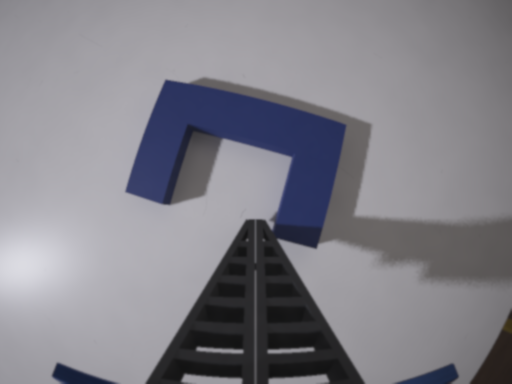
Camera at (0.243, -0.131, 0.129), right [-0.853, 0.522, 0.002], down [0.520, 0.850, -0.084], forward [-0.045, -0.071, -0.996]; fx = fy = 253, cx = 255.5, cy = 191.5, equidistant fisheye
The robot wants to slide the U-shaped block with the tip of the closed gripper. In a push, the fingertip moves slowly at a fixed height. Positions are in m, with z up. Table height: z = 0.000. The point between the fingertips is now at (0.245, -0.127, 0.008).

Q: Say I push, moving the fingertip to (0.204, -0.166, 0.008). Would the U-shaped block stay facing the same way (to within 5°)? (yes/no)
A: no
